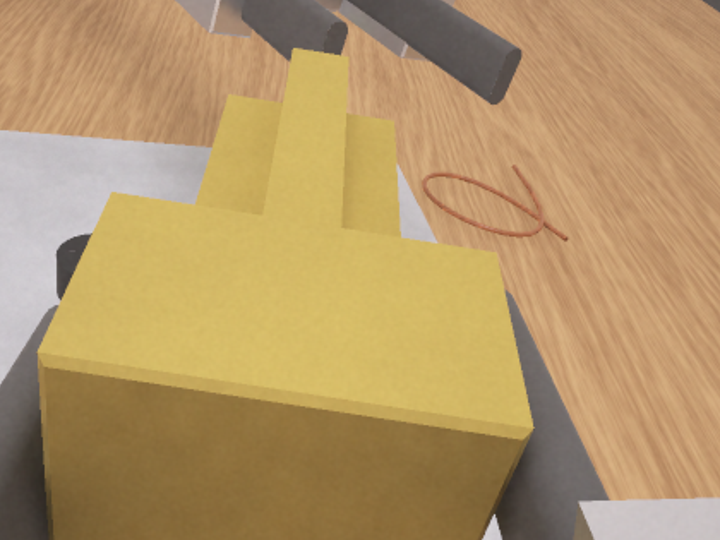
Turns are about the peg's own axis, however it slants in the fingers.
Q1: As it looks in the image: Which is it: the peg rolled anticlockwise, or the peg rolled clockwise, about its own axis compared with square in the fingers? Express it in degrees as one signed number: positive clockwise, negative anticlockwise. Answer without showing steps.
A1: +12
